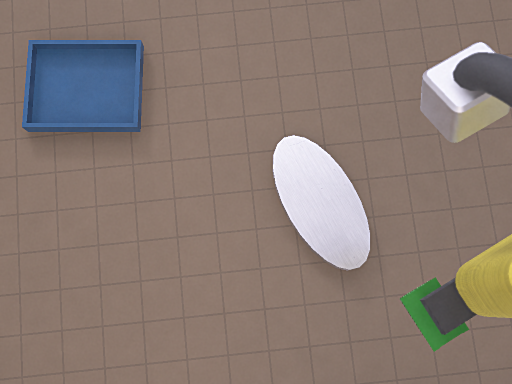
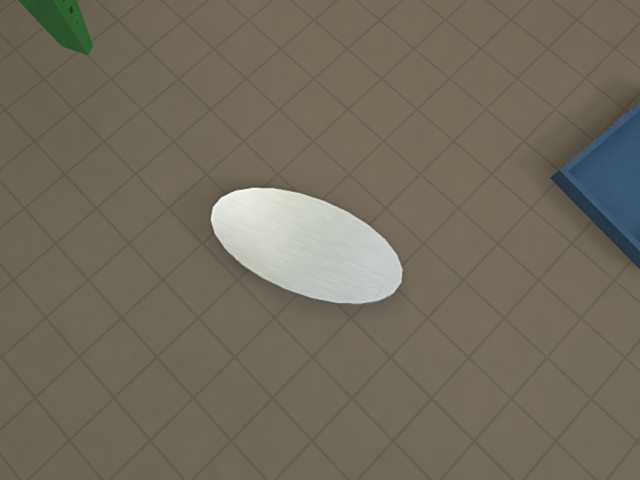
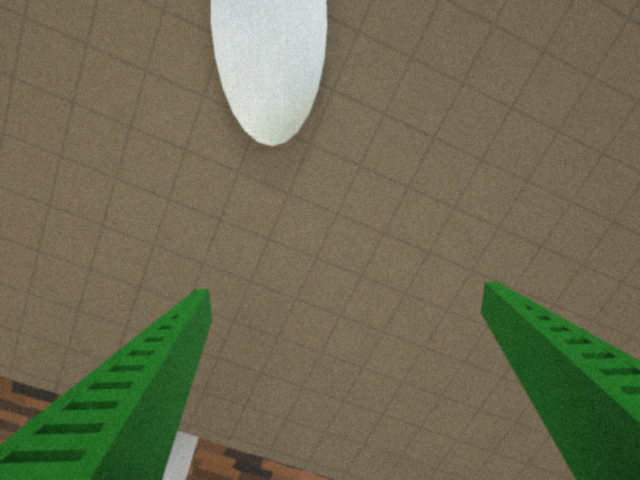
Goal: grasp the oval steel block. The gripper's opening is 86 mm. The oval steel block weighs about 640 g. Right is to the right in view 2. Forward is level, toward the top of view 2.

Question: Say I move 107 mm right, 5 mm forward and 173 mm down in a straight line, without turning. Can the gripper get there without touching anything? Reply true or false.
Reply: false
